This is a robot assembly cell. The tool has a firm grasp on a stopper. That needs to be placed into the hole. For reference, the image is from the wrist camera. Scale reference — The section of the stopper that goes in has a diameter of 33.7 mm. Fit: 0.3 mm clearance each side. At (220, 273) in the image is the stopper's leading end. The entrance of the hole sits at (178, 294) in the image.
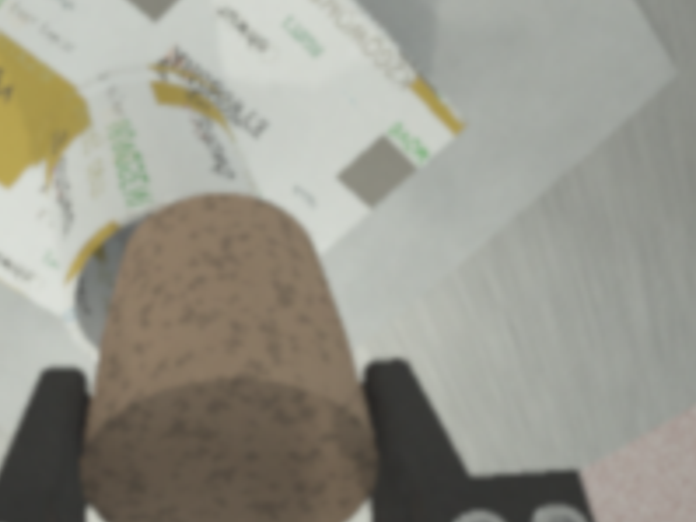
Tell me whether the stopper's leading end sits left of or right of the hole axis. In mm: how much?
Right, 7.2 mm
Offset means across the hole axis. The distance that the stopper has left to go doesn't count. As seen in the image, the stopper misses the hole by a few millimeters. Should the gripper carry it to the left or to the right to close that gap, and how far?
To the left, 7.2 mm
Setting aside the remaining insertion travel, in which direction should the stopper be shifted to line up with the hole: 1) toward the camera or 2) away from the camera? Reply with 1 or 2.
2
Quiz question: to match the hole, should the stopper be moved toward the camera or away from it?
Away from it
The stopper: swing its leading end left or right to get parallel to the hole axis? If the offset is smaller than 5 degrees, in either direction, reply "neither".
Left
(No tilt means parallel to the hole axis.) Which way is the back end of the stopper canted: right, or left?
It's canted left.
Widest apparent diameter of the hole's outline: 210 px
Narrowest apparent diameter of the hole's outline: 159 px
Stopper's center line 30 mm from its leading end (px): (227, 428)
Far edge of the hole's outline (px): (202, 365)
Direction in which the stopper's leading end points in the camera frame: [0.00, -0.66, 0.75]
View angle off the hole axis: 41 degrees
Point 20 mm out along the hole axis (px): (203, 380)
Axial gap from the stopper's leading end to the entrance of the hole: 9.7 mm
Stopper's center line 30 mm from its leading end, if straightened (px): (271, 420)
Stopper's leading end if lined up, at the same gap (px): (189, 334)
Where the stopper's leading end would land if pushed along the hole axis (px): (206, 234)
